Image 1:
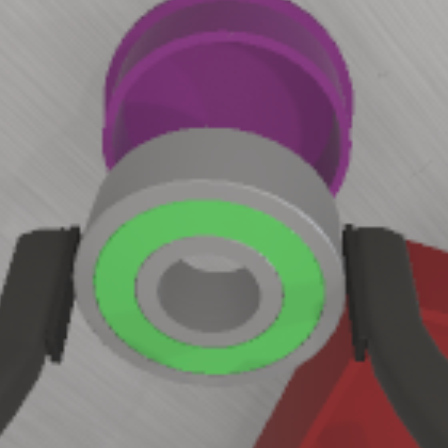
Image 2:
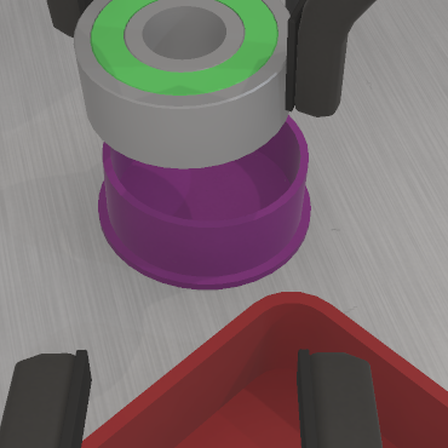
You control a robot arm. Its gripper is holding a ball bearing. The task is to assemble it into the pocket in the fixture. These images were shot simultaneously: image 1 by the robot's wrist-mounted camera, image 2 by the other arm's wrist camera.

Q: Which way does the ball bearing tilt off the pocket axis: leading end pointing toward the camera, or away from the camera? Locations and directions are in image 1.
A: Toward

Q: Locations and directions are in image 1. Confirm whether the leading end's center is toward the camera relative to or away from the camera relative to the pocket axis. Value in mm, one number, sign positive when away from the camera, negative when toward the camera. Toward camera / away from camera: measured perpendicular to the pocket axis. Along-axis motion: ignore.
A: 5.3

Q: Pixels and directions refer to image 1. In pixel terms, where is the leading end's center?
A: [216, 236]

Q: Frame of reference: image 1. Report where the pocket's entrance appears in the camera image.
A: [227, 150]

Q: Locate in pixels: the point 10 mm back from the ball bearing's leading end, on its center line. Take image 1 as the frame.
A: [211, 278]

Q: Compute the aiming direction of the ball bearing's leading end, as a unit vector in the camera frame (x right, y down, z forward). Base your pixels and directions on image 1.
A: [0.03, -0.59, 0.81]

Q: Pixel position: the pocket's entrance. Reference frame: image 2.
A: [206, 151]

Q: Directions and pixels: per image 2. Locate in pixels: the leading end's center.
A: [188, 94]

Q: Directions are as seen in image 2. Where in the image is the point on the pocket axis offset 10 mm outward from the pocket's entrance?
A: [206, 112]

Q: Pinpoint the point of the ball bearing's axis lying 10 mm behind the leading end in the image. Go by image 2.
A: [185, 49]

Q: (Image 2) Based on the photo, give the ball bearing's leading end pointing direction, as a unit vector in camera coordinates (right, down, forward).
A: [0.00, 0.56, 0.83]

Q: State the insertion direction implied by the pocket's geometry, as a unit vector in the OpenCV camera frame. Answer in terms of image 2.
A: [-0.05, 0.58, 0.82]

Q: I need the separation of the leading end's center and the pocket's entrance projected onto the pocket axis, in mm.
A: 17.7 mm

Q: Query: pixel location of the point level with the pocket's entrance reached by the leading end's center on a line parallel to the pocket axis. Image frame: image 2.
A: [188, 165]

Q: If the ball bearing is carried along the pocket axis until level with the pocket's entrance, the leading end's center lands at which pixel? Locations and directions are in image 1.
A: [219, 177]

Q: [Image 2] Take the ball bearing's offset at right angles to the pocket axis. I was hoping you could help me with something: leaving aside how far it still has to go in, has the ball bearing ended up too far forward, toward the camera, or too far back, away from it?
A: forward

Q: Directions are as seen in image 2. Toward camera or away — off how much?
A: 4.2 mm toward the camera.
